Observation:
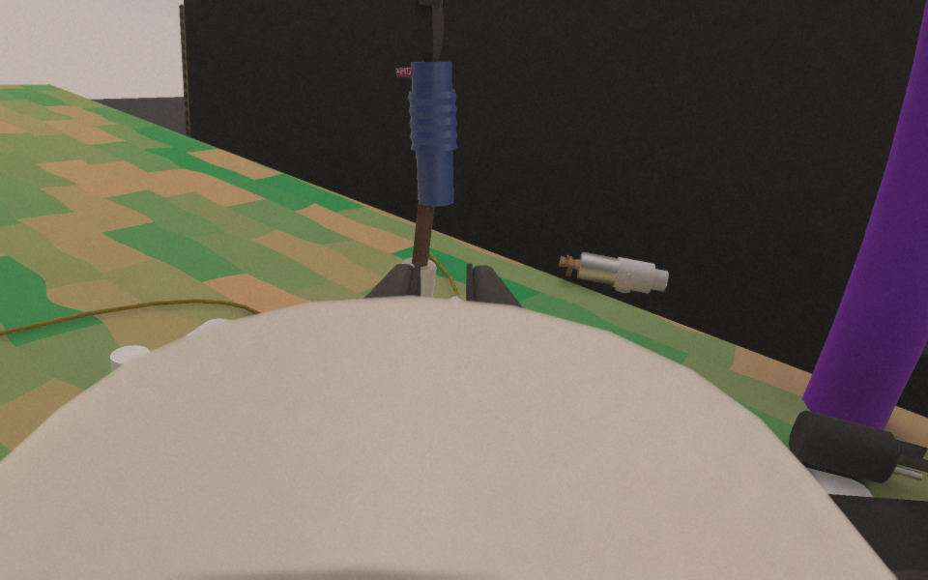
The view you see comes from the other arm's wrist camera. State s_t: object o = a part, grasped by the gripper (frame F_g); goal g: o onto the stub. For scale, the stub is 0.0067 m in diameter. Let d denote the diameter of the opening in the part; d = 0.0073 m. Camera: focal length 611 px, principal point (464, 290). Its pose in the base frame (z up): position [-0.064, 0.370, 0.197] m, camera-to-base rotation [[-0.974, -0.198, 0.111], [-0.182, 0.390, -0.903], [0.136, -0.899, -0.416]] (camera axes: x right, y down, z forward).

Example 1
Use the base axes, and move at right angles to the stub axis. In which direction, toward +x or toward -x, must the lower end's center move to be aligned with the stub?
+x
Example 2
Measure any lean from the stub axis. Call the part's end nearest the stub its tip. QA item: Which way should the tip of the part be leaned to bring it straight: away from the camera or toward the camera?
The tip should be leaned 3.5° away from the camera.
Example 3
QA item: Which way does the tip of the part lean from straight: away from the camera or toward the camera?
The tip leans 3.5° toward the camera.
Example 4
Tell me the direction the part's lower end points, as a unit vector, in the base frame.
[-0.16, 0.03, -0.99]
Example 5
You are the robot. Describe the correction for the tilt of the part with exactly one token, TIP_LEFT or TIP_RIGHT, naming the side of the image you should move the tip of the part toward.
TIP_LEFT
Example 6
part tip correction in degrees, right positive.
-8.8
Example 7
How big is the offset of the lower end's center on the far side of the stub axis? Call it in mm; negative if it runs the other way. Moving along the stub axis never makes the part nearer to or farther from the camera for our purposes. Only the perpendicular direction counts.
-1.0
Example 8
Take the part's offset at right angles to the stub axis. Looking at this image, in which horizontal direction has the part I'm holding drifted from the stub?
To the right.
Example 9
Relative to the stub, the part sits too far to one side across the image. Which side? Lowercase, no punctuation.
right
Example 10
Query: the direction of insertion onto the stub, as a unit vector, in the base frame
[0.00, 0.00, -1.00]
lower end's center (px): (436, 202)
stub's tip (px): (426, 204)
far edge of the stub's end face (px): (426, 201)
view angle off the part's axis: 76.7°
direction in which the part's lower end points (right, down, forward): [0.02, 0.93, 0.37]
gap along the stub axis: 1.5 mm
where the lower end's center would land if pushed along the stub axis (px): (435, 206)
